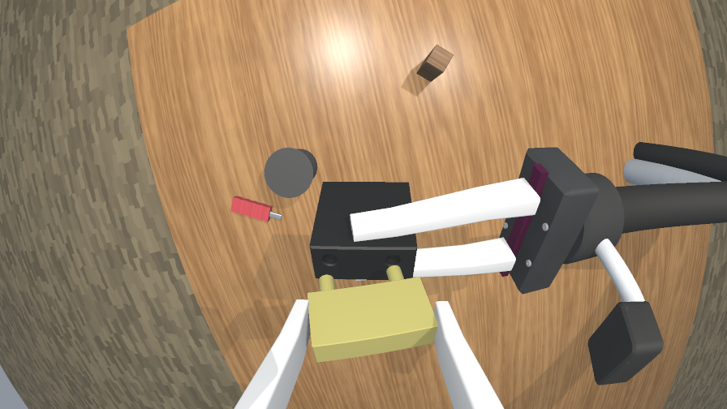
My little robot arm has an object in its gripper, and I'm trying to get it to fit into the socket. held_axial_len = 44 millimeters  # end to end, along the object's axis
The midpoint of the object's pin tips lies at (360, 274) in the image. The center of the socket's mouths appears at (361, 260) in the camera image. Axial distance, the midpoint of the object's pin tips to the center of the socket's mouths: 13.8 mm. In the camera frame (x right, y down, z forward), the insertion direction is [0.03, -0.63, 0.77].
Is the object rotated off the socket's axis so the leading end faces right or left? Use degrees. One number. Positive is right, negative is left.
-11

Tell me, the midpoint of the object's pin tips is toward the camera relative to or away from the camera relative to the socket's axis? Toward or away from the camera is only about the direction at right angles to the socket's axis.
toward

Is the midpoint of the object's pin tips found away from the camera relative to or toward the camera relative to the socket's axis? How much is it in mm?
toward, 4.9 mm

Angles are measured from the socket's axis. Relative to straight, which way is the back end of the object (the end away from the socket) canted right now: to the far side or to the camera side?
Camera side

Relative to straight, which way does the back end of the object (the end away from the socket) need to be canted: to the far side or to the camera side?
Far side

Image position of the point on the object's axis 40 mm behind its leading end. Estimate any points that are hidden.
(374, 338)

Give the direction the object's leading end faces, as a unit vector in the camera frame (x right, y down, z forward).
[-0.17, -0.58, 0.79]

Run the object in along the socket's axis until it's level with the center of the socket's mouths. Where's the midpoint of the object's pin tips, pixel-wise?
(360, 255)
